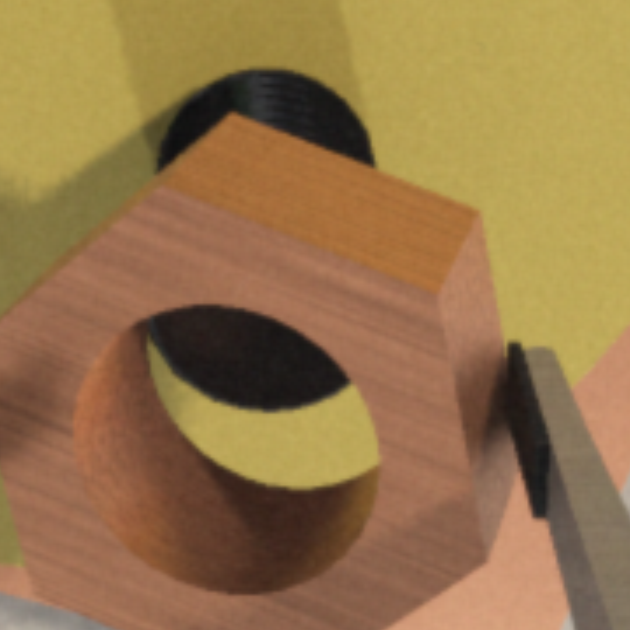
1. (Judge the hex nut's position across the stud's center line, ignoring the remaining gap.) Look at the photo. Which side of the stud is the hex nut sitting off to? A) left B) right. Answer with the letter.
B

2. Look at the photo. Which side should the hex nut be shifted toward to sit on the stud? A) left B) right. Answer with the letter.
A

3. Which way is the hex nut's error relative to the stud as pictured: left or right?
Right

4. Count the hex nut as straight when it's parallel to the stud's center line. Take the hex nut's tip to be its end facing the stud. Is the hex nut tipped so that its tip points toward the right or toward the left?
Its tip points toward the right.

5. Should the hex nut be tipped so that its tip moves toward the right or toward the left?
Its tip should move toward the left.

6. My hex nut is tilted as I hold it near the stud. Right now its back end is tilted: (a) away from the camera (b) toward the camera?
b

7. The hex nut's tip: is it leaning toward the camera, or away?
away
